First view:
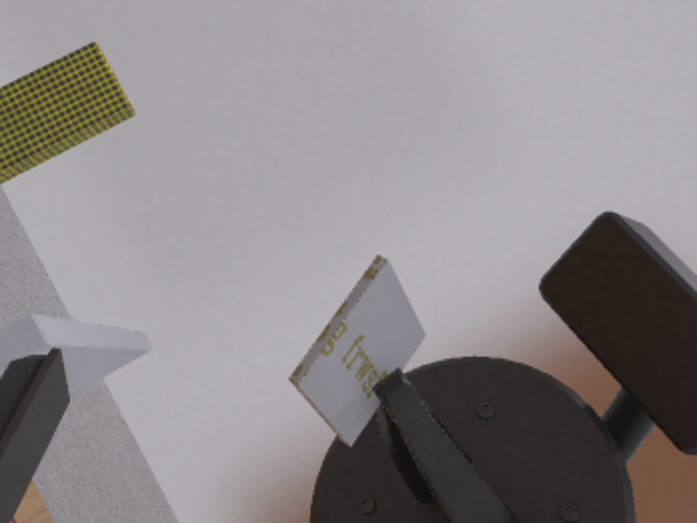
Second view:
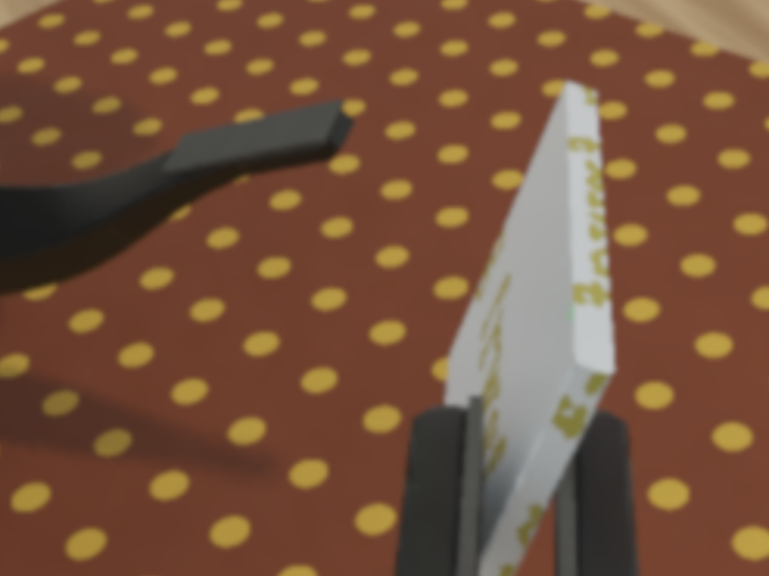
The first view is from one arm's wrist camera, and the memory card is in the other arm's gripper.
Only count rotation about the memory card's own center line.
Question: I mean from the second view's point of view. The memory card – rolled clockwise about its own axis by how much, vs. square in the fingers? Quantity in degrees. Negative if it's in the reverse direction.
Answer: 19
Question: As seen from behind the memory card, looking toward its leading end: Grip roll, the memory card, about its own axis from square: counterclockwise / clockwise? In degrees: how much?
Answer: 19° clockwise
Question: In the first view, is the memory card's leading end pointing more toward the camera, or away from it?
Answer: toward
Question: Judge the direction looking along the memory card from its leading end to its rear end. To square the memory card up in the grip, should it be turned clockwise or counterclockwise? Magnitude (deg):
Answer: 19° clockwise
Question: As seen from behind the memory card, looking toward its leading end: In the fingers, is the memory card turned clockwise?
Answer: yes
